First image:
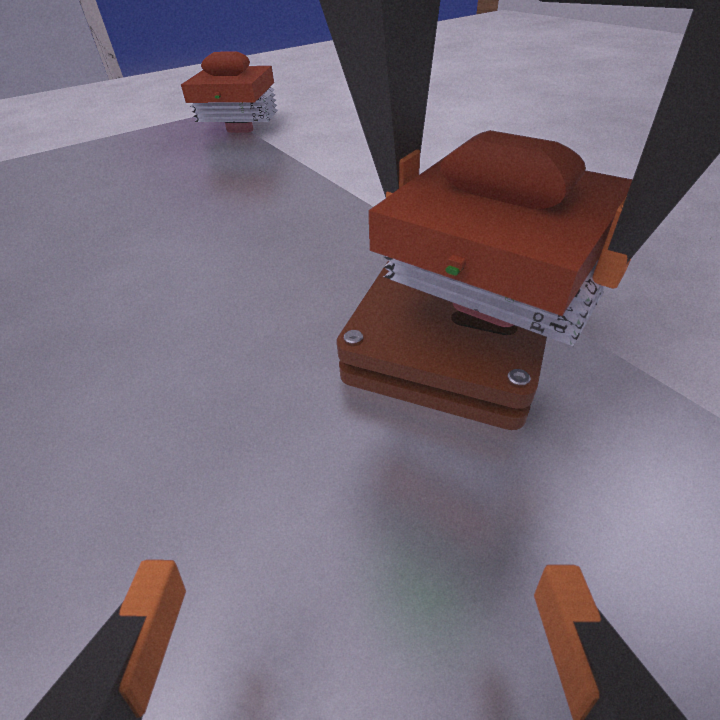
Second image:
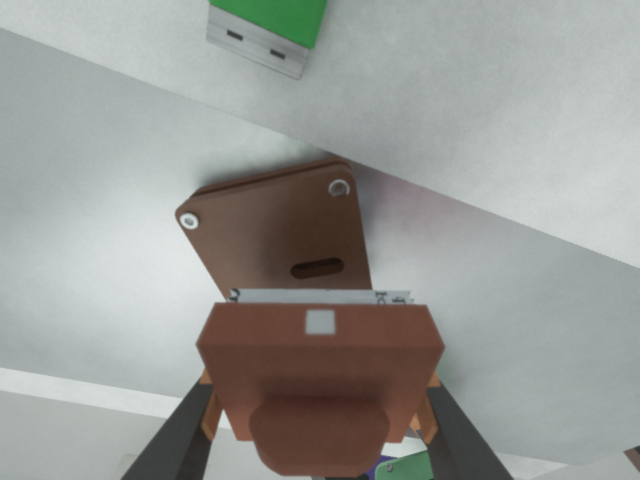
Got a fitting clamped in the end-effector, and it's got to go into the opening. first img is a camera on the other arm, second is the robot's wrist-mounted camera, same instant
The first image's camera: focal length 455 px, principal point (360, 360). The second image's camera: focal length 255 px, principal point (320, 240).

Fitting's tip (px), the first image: (484, 311)
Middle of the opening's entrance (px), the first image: (483, 322)
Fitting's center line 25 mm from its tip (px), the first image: (497, 238)
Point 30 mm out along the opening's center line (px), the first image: (499, 240)
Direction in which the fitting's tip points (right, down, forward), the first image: [0.05, 0.71, 0.70]
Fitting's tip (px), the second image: (320, 295)
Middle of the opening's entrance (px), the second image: (317, 268)
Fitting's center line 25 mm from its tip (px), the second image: (319, 358)
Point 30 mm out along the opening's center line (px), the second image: (315, 335)
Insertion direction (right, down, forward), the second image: [0.01, -0.55, 0.83]
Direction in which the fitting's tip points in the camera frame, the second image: [0.01, -0.55, 0.83]
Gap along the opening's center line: 9 mm
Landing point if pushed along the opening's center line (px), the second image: (320, 279)
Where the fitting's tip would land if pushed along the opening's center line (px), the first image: (480, 333)
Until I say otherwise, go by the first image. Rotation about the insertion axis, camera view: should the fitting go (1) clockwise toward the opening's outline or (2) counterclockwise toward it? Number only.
2
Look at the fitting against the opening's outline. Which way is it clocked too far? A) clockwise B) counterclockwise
A
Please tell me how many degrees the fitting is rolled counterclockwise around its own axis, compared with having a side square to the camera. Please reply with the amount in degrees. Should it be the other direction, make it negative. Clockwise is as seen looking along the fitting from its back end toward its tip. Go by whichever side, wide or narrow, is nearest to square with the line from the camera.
-19
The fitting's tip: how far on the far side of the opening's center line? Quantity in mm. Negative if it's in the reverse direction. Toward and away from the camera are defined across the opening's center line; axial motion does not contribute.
-6
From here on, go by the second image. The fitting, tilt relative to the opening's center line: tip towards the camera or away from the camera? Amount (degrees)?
0 degrees
